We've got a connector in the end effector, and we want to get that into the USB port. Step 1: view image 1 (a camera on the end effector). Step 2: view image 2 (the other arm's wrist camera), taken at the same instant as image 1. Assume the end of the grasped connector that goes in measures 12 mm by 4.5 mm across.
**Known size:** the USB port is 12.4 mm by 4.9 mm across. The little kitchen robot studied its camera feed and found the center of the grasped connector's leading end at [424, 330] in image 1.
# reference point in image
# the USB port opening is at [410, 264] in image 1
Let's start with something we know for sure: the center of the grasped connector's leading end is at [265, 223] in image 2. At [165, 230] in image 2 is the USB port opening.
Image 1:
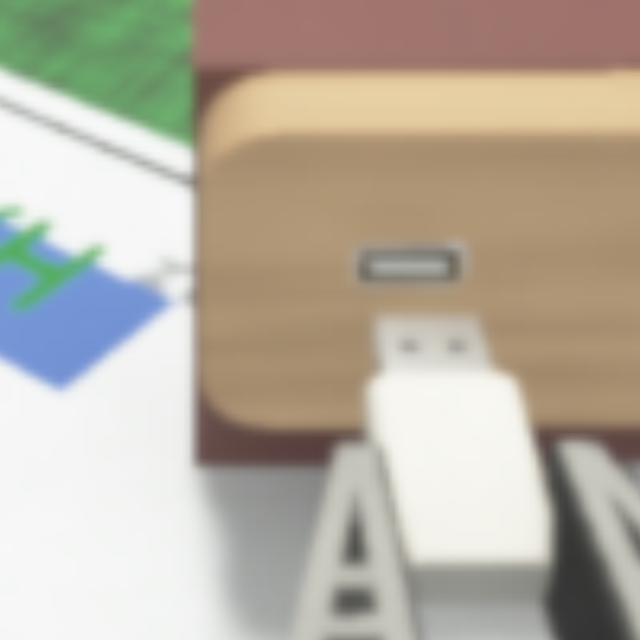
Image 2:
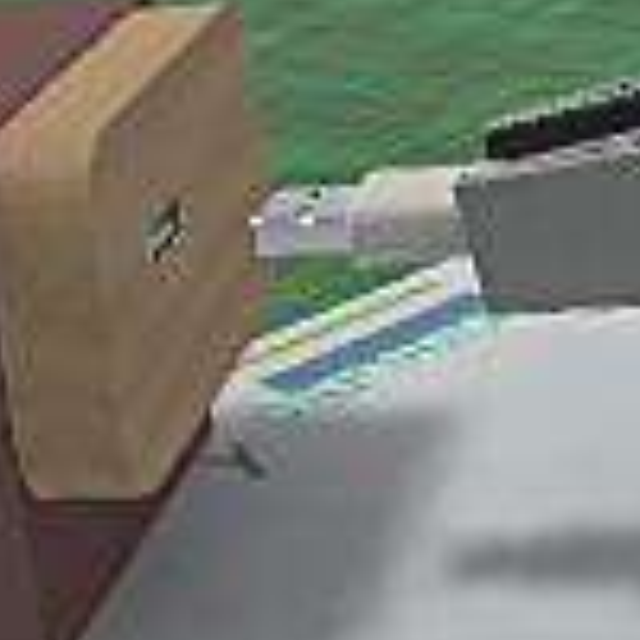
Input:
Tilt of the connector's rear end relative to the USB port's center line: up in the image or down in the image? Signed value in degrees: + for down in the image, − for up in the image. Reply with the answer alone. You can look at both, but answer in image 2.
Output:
-0.2
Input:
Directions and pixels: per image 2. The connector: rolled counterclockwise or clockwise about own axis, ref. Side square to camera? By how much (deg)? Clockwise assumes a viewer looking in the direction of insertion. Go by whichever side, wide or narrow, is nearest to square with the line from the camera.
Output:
Unclear from this view: probably between 8.0 degrees clockwise and 23.0 degrees counterclockwise. I'd look again from closer, or from another side.
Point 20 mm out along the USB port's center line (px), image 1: [431, 370]
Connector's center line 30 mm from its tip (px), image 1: [463, 519]
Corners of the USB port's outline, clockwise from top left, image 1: [360, 248], [463, 247], [459, 280], [358, 280]
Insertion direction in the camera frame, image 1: [-0.01, -0.62, 0.79]
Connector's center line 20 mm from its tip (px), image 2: [423, 213]
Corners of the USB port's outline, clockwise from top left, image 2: [176, 195], [181, 232], [153, 266], [148, 228]
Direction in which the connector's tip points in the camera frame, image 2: [-0.98, 0.08, 0.19]
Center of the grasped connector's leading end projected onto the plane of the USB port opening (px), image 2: [164, 228]
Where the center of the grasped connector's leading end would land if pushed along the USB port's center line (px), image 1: [410, 263]
